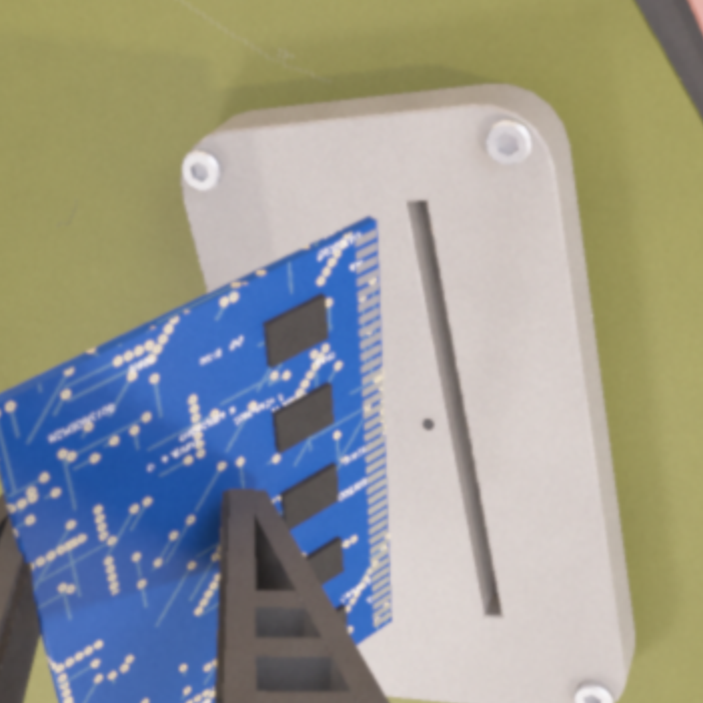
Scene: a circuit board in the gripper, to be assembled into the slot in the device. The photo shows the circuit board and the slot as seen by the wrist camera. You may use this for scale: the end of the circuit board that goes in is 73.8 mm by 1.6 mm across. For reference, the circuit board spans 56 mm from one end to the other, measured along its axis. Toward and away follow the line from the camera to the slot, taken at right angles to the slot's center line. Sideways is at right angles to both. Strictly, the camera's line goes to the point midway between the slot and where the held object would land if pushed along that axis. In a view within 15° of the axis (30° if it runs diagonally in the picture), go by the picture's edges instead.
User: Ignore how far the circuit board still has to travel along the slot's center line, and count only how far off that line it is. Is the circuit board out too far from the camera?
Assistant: No

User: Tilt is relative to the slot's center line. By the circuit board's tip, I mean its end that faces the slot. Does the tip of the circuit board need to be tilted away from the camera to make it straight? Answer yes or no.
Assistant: yes

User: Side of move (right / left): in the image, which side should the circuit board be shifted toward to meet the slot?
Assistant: Right

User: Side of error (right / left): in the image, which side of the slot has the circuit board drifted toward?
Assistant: Left

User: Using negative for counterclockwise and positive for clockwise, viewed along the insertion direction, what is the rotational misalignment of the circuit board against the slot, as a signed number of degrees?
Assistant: +13.8°

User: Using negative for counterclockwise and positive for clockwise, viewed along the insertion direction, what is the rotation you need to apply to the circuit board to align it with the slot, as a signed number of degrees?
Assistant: -13.8°

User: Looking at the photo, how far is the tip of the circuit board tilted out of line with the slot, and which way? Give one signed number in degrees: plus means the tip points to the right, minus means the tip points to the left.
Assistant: 23.7°
